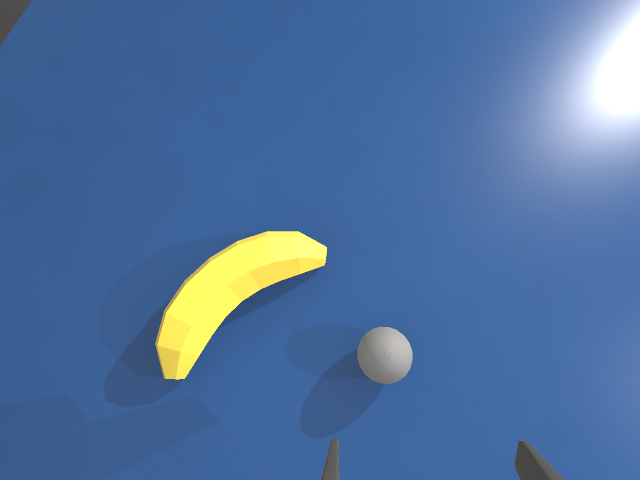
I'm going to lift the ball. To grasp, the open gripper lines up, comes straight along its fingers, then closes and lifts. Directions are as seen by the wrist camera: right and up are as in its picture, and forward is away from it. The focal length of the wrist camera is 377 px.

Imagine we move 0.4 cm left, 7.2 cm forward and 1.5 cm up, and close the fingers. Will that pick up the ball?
Yes

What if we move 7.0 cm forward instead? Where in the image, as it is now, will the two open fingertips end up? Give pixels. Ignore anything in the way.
[332, 381] and [451, 382]

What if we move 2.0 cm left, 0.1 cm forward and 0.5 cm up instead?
[284, 436] and [461, 438]

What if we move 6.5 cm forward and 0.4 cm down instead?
[332, 391] and [454, 392]

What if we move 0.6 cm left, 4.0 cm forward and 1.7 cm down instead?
[320, 438] and [459, 440]
